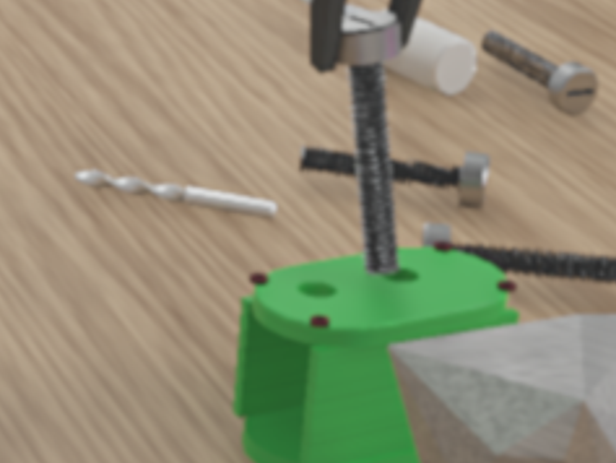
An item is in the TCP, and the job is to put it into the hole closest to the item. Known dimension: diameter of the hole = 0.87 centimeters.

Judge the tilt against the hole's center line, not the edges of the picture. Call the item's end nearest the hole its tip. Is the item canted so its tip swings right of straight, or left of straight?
Right

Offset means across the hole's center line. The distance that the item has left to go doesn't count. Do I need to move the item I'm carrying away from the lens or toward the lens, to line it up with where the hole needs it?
I need to move it away from the lens.

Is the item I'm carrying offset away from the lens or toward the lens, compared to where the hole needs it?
It's offset toward the lens.

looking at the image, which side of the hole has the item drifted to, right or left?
left
